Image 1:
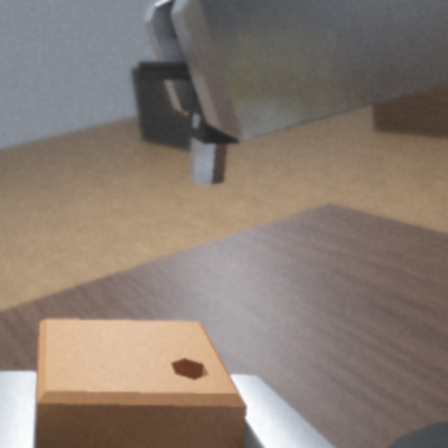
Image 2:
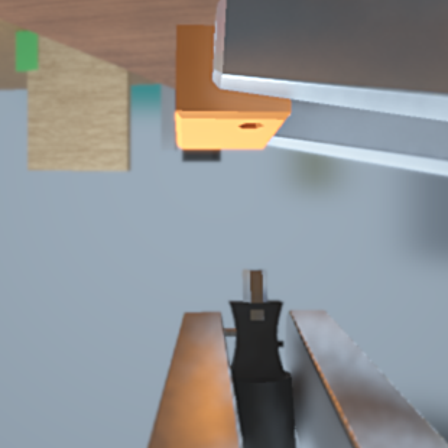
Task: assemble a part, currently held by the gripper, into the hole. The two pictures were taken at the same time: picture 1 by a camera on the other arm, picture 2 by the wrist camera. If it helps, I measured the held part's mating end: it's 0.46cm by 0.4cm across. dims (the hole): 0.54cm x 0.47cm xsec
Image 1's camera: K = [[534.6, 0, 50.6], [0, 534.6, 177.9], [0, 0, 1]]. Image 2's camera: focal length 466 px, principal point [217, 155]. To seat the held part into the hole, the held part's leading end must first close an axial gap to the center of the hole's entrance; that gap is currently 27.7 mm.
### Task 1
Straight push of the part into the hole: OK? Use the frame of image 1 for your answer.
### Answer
Yes. It's lined up and straight, so slide it straight in.
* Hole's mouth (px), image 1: [189, 368]
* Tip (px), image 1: [206, 180]
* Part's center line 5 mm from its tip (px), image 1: [209, 143]
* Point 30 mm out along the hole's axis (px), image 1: [207, 164]
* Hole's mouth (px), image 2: [251, 126]
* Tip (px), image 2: [254, 269]
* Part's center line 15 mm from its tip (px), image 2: [256, 355]
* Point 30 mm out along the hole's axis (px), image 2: [254, 282]
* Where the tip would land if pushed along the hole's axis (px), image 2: [251, 126]
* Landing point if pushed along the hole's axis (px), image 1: [189, 368]

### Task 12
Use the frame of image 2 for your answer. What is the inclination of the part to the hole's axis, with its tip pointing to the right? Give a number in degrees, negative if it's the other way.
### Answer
0
